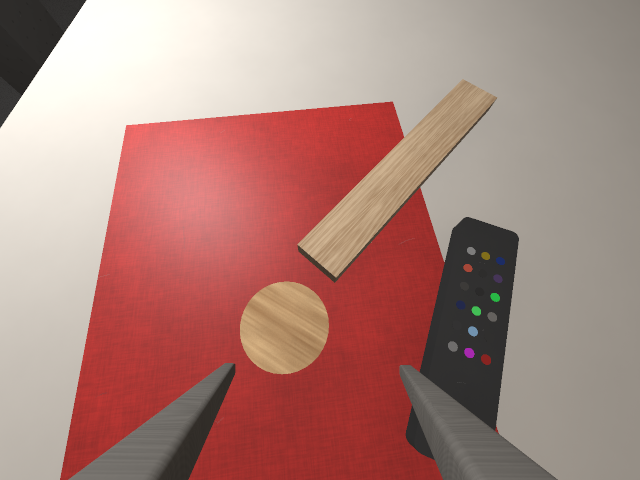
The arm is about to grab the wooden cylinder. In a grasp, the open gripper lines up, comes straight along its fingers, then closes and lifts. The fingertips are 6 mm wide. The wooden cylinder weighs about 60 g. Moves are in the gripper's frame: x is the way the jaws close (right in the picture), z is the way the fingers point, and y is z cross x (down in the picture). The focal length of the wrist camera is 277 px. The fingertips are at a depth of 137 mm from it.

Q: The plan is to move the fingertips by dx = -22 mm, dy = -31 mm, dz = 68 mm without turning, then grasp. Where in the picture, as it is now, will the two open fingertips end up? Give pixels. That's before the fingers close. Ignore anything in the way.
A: [232, 272] and [343, 273]

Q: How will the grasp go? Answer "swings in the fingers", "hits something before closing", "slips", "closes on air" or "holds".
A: closes on air
